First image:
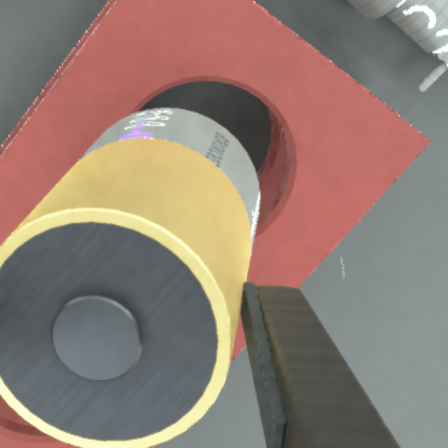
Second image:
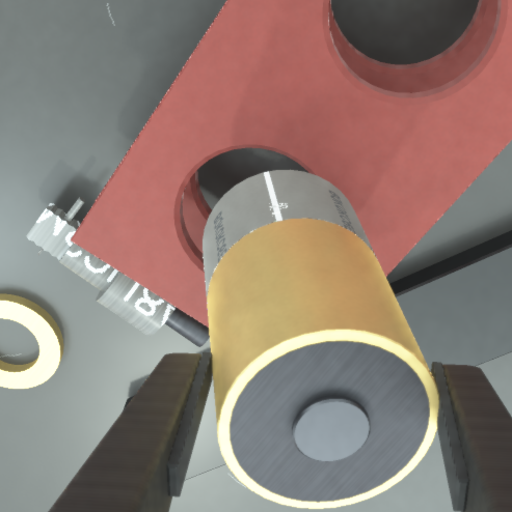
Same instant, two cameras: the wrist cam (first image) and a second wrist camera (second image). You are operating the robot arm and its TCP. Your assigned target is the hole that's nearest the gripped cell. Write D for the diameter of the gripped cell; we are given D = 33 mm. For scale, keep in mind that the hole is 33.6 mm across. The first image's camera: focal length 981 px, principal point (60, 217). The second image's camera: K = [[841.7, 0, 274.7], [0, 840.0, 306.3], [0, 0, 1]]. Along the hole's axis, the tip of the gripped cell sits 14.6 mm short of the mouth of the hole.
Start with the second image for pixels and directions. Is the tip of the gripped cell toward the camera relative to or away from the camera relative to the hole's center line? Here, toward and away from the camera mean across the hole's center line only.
toward

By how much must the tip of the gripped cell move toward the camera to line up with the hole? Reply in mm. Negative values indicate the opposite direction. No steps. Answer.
-3
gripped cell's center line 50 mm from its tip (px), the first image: (114, 302)
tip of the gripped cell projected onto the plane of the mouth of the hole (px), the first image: (165, 174)
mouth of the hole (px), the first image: (203, 167)

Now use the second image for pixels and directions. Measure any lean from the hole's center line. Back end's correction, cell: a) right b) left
b

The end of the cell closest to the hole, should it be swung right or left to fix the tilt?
It should be swung right.
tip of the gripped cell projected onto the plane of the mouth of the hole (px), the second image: (285, 214)
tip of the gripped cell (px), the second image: (281, 243)
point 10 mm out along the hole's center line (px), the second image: (248, 240)
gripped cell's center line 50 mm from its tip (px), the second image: (318, 382)
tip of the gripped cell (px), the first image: (167, 196)
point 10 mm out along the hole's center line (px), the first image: (207, 181)
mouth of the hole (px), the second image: (253, 220)
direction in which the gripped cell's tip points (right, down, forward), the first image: [0.24, -0.30, 0.92]
